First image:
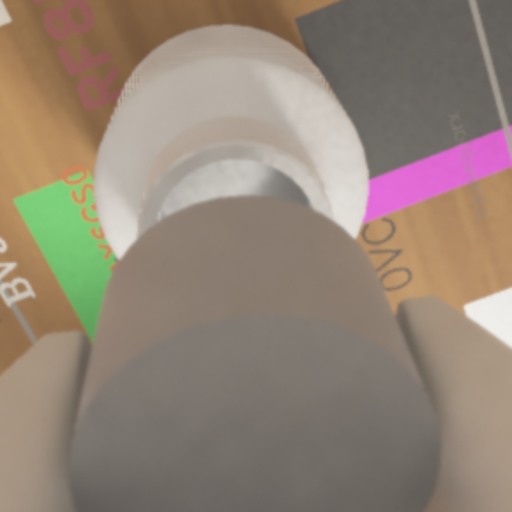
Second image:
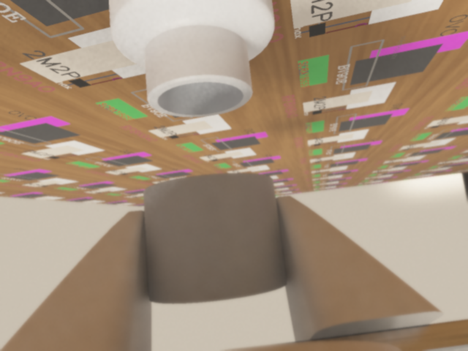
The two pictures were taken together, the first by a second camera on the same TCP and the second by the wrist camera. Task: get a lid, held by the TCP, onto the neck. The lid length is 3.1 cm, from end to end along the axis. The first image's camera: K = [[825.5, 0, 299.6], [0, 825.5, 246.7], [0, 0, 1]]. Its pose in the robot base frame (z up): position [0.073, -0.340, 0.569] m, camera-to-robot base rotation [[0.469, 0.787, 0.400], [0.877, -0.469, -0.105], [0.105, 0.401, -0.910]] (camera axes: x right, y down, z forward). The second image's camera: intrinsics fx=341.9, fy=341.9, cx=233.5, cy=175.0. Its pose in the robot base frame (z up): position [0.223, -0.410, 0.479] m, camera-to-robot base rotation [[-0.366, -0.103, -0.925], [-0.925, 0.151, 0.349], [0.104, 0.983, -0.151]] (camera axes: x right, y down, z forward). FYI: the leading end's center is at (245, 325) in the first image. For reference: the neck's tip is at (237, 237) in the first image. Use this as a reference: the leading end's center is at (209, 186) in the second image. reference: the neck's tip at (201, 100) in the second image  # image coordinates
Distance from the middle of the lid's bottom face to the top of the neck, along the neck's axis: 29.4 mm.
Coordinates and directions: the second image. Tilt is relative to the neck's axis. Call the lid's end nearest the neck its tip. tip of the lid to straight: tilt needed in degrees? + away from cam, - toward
-2°

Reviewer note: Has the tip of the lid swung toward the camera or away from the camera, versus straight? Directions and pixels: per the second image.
The tip has swung 2° away from the camera.

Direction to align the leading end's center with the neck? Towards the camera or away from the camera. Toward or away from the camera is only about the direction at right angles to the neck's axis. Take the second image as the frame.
away
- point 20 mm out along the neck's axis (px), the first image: (242, 288)
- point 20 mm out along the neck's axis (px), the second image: (206, 159)
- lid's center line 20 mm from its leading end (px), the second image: (215, 251)
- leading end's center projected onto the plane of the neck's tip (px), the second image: (201, 98)
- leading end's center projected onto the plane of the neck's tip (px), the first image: (237, 244)

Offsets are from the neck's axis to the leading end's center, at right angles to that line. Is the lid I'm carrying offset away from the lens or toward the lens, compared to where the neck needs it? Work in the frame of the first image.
It's offset away from the lens.

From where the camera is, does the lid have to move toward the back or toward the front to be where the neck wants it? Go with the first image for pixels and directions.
front
